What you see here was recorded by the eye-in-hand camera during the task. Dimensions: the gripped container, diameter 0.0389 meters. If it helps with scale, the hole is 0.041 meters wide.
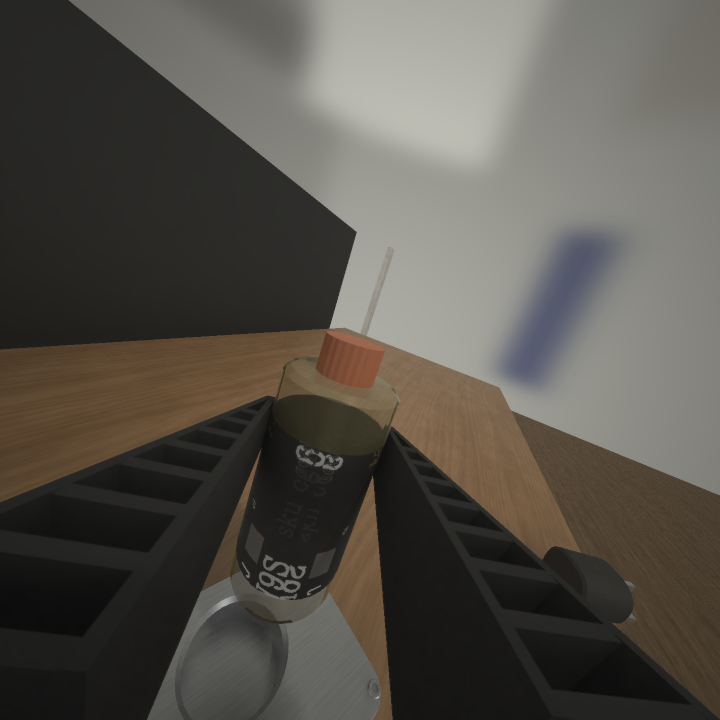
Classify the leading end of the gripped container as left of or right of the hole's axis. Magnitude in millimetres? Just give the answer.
right, 8.4 mm
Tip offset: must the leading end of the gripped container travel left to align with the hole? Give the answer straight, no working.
yes
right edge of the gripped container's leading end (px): [326, 577]
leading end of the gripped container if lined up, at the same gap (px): [261, 564]
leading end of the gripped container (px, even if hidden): [283, 567]
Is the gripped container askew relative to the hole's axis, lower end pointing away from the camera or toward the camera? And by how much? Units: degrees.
toward, 3.8°
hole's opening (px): [236, 652]
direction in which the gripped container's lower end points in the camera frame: [-0.30, 0.93, 0.21]
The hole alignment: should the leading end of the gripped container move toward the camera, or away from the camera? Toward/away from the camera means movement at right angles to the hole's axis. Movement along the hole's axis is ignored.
toward
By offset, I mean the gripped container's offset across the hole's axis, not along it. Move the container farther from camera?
No
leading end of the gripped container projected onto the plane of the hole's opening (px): [256, 653]
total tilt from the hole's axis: 3.8°
